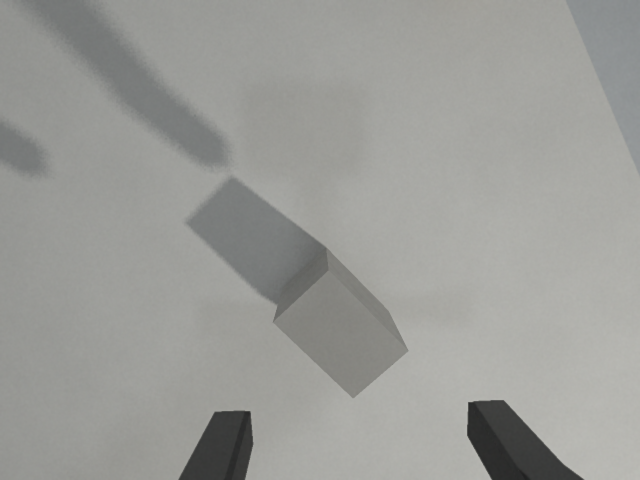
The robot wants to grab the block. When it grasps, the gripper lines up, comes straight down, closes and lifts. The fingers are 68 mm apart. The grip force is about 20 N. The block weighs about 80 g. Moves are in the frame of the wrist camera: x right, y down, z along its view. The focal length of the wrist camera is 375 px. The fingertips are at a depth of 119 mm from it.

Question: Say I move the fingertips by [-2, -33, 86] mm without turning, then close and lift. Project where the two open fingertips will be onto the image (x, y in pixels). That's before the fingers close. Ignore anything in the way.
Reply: [276, 288] and [401, 283]

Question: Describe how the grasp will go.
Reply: It's held firmly, and lifts cleanly.

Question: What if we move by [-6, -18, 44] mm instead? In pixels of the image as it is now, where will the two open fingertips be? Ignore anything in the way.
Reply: [256, 334] and [412, 327]

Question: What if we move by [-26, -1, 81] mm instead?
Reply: [230, 349] and [358, 344]
